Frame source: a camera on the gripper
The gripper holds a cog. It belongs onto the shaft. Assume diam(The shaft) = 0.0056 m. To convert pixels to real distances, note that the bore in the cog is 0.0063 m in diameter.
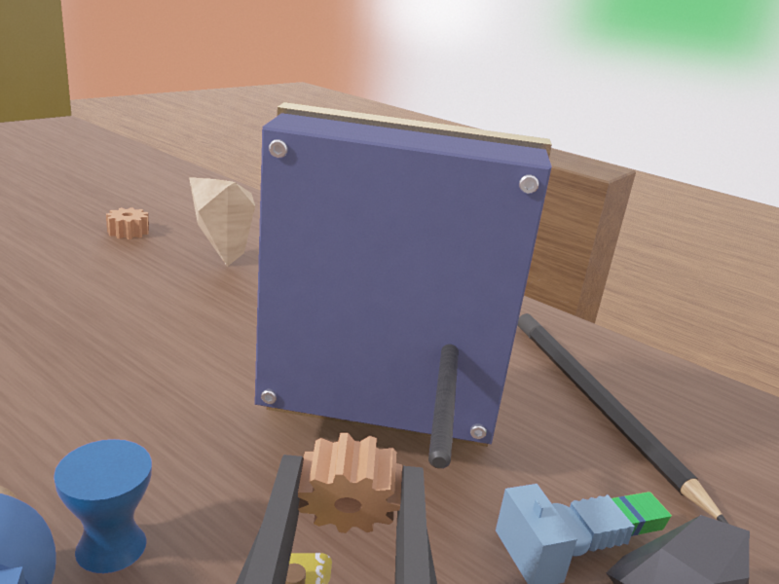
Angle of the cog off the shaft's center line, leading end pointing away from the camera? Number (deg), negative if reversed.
-14

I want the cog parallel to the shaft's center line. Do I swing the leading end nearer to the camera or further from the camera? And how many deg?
14° further

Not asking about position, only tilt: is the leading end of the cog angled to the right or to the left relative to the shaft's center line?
left

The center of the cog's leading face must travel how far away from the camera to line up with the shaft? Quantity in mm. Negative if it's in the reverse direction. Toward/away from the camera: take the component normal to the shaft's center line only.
1.2

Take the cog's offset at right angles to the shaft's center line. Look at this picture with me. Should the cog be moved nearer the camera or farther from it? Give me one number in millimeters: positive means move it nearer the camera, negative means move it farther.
-1.2 mm
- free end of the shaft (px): (439, 462)
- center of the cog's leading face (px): (352, 464)
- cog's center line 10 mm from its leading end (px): (348, 500)
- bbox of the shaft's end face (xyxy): [432, 456, 446, 468]
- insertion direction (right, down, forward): [0.13, -0.42, 0.90]
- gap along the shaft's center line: 8.4 mm
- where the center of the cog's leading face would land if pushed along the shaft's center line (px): (358, 442)
